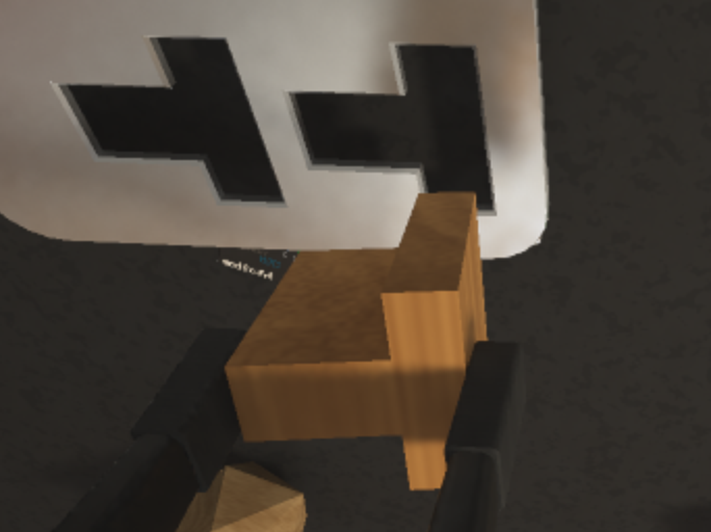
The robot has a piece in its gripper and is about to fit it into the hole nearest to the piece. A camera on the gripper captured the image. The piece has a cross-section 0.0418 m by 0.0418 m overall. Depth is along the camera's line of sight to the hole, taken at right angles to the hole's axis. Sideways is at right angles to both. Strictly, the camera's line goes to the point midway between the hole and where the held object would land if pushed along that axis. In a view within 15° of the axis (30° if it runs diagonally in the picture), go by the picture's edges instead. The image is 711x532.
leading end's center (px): (394, 279)
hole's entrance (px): (390, 135)
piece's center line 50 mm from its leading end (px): (358, 383)
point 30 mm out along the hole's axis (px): (360, 211)
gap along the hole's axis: 33 mm
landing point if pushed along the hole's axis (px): (423, 193)
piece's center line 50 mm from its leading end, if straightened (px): (338, 449)
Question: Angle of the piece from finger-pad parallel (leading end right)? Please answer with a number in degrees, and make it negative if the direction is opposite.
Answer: -8
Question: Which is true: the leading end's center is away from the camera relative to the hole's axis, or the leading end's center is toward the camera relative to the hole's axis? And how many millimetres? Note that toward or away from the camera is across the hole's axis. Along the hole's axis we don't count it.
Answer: away, 14 mm
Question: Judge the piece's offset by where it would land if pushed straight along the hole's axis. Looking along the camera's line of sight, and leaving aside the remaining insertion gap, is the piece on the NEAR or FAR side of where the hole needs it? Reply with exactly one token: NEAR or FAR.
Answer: FAR
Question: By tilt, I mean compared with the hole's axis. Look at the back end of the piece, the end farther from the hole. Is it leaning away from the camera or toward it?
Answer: Toward it
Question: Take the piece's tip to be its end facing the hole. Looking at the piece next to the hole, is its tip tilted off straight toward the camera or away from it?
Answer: Its tip is tilted off away from the camera.
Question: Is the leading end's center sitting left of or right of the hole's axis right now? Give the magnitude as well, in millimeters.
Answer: right, 12 mm
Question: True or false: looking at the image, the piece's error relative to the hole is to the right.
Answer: True
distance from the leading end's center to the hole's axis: 18 mm
